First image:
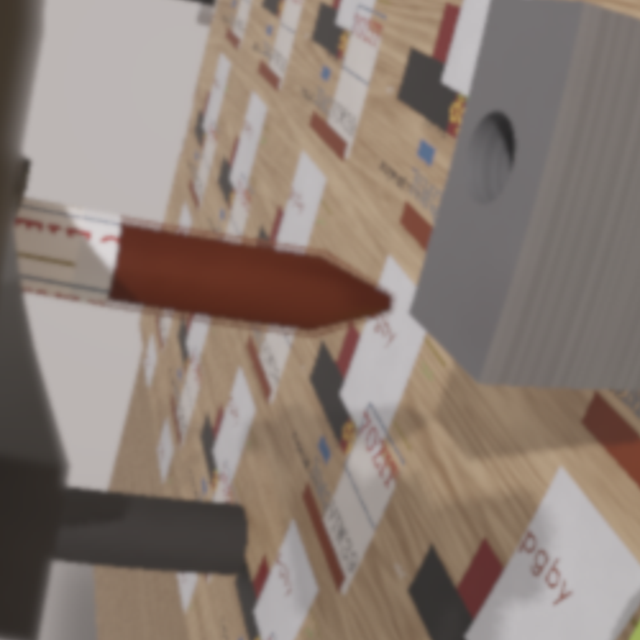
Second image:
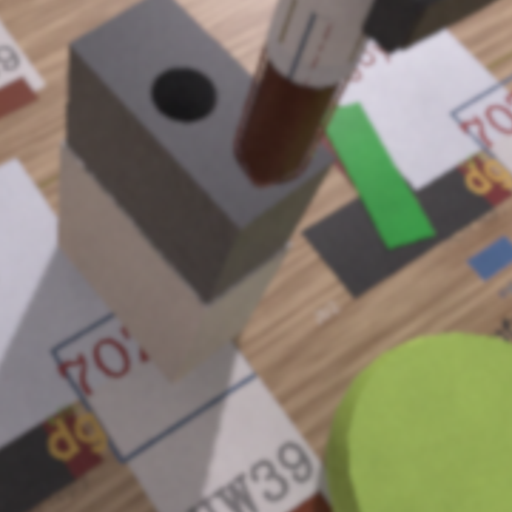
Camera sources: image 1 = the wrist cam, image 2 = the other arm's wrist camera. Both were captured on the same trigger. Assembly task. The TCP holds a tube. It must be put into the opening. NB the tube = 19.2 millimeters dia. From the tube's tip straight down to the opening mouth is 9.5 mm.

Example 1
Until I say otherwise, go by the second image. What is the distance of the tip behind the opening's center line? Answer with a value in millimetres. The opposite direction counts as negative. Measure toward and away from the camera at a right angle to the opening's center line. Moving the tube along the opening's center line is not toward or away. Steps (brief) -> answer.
The second image: tip at (259, 180), opening at (184, 94)
The first image: tip at (391, 303), opening at (489, 157)
Let g be the gap along the axis, d the offset away from the second image's camera, and s the offset to the right in the second image
s ≈ 26.8 mm
In the second image it looks -17.4 mm out along the axis: 0.57 g + 0.82 d - 0.07 s = -17.4
In the first image it looks 14.0 mm out along the axis: 0.86 g - 0.46 d - 0.22 s = 14.0
Solving: g = 9.5 mm, d = -25.5 mm
Answer: -25.5
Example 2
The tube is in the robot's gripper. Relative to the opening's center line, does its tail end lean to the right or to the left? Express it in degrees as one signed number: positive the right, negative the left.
-1
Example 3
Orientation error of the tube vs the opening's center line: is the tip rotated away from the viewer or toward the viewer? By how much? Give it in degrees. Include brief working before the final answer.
If it were straight, the tube would be seen about 31° from end-on
It's seen about 28° from end-on
Its tail end leans 31 - 28 = 3° toward the viewer, so its tip points away from the viewer
Answer: Away, 3 degrees
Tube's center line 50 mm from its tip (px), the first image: (166, 270)
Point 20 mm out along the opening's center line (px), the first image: (405, 140)
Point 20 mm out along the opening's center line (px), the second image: (194, 52)
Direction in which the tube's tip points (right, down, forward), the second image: [0.00, 0.45, 0.89]
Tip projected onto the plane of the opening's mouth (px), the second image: (252, 197)
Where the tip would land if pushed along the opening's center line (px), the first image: (429, 307)
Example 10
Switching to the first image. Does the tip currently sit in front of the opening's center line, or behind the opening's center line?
Behind
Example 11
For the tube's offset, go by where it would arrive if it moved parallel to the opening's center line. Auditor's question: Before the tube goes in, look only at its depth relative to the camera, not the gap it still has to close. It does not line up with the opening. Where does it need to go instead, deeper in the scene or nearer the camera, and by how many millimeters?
Nearer the camera, 15.2 mm
